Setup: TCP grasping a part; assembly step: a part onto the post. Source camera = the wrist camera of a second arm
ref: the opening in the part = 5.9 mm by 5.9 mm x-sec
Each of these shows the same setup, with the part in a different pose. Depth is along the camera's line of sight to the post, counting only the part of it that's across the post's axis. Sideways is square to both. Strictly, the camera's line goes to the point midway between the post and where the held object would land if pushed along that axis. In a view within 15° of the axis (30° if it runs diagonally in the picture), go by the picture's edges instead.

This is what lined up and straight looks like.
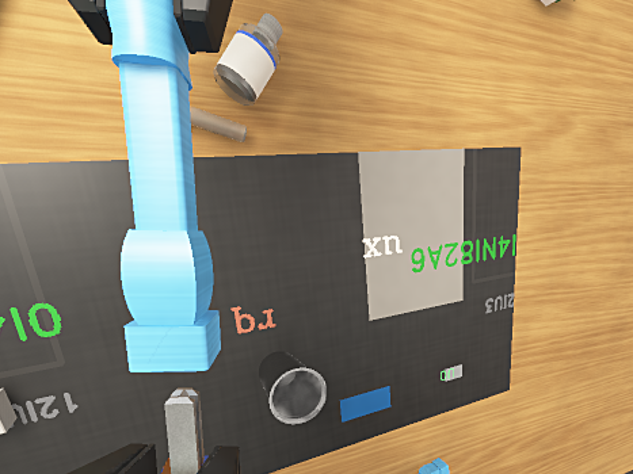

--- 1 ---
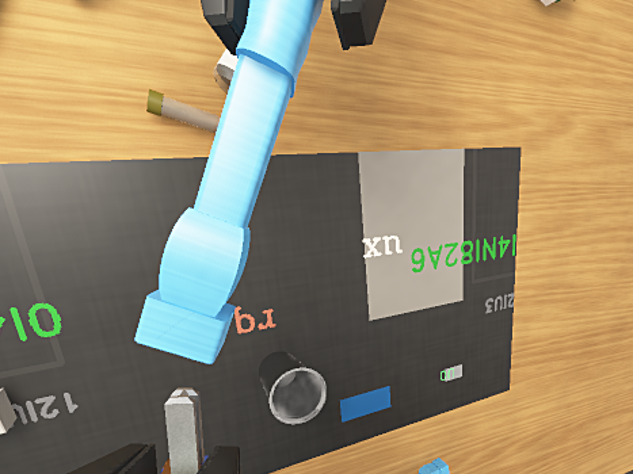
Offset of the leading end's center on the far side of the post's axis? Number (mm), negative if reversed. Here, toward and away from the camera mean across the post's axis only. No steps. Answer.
-1.0
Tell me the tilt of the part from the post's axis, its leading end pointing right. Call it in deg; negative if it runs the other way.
-19.1
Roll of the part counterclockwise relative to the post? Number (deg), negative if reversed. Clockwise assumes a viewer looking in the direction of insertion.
1.1
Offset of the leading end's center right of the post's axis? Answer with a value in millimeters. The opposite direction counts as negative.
1.0

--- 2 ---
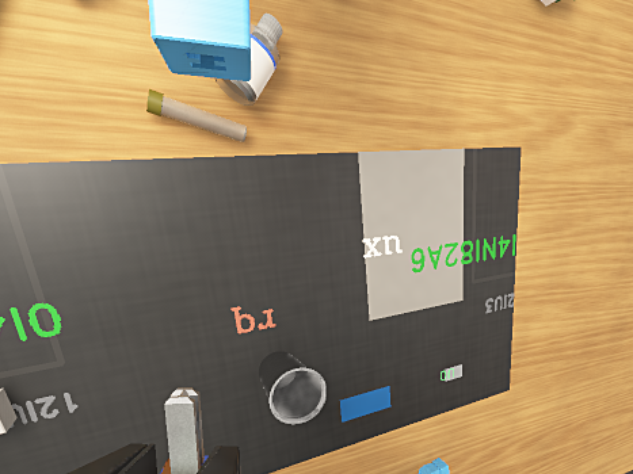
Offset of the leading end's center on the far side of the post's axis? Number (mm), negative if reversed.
-4.3
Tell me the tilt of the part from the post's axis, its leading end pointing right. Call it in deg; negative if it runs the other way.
-0.1
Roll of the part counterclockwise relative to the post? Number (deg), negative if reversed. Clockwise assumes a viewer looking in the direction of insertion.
5.3
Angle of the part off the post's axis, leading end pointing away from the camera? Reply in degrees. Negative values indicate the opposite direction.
0.0
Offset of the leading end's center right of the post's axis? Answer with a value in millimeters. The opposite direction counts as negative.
8.5

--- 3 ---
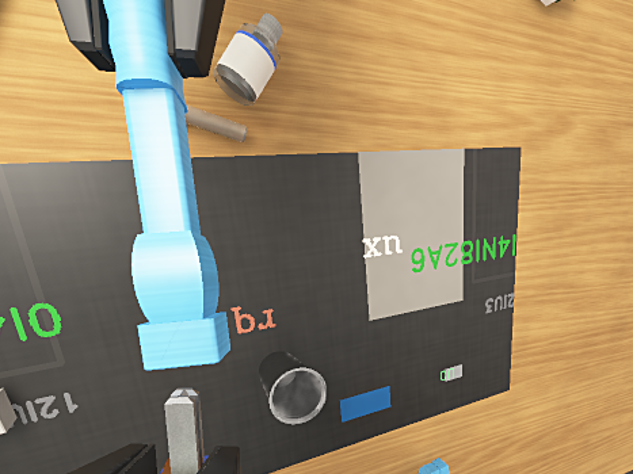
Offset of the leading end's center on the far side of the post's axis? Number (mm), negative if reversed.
2.0
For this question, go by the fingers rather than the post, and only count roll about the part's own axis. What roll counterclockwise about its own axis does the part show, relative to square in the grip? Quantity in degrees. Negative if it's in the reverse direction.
-0.3
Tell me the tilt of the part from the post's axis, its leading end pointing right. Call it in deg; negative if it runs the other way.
3.3
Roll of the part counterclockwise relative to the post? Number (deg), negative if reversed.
0.0
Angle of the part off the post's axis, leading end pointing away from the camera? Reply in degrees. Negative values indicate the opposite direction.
-8.3
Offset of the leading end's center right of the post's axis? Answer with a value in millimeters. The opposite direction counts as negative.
2.4

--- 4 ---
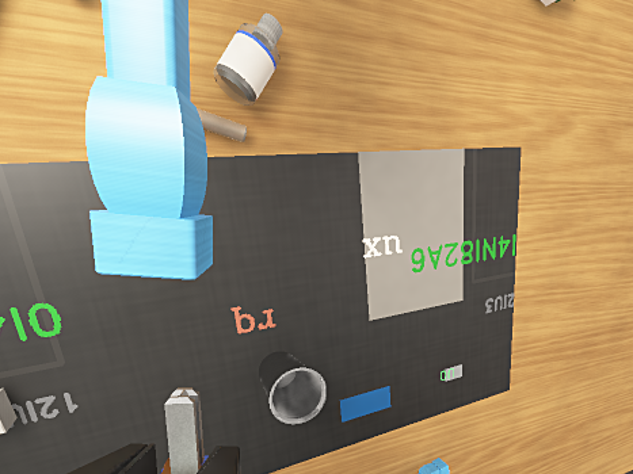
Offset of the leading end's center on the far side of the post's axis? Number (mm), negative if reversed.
-10.5
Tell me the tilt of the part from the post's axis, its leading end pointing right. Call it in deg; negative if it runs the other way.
-2.2
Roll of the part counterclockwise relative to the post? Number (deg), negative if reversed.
0.4
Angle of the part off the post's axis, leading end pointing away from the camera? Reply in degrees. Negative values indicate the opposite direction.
5.3
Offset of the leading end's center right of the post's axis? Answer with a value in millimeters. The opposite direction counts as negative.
-1.8

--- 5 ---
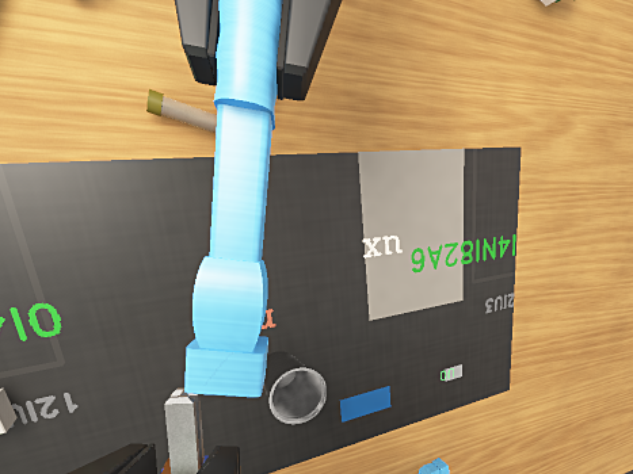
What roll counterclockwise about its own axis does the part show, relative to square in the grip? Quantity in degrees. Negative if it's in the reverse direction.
0.0
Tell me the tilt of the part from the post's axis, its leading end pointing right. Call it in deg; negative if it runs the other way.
-6.3
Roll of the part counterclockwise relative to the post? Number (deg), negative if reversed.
0.2
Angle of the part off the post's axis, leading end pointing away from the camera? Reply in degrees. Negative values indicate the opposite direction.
-1.0
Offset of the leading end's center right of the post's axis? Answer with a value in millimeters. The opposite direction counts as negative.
9.4

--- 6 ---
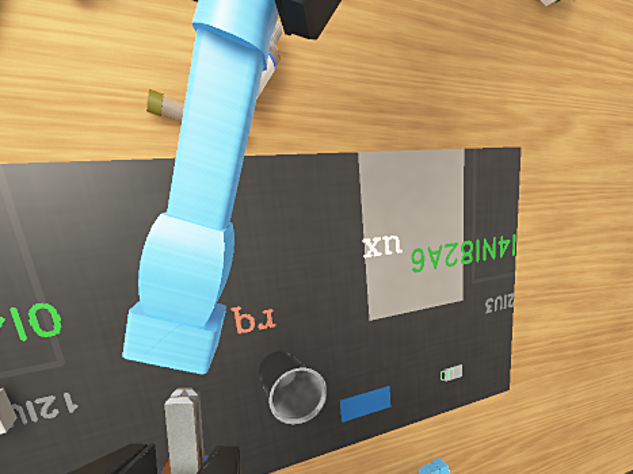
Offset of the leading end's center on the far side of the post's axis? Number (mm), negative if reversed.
-3.8
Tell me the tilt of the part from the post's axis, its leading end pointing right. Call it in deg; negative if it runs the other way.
-12.9
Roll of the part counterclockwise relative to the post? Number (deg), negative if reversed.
2.3
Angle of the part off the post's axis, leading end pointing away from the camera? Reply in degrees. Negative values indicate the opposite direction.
11.7
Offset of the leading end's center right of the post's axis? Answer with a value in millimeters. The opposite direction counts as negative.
-0.7

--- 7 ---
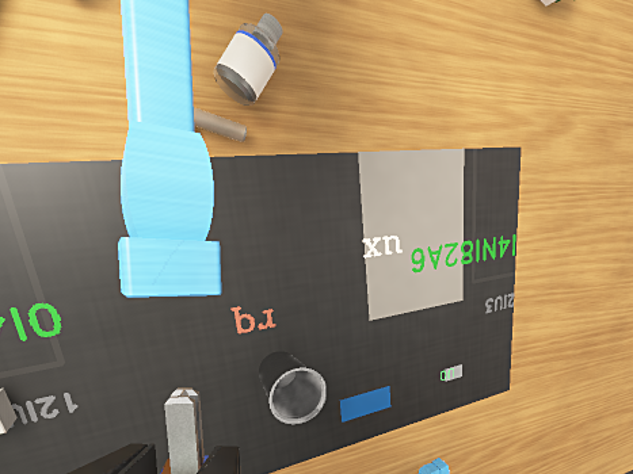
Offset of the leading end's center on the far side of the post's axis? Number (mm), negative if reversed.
-8.9
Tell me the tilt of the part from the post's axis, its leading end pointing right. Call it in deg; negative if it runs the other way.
-1.7
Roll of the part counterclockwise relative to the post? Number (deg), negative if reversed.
25.1
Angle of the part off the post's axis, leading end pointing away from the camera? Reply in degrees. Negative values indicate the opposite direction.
-6.8
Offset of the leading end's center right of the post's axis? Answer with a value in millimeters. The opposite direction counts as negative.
-0.6
